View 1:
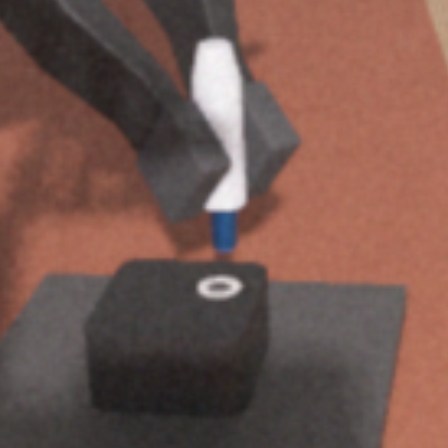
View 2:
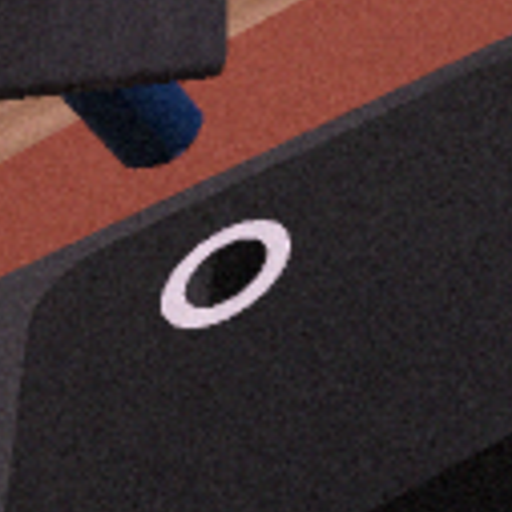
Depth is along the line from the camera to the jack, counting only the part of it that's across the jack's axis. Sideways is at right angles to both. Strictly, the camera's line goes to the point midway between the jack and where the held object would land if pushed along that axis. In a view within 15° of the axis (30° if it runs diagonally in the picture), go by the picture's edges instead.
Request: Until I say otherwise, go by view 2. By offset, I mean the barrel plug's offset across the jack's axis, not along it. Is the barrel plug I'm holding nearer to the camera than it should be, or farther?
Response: It's farther than it should be.
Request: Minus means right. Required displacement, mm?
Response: 2 mm
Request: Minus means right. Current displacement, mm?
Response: -2 mm
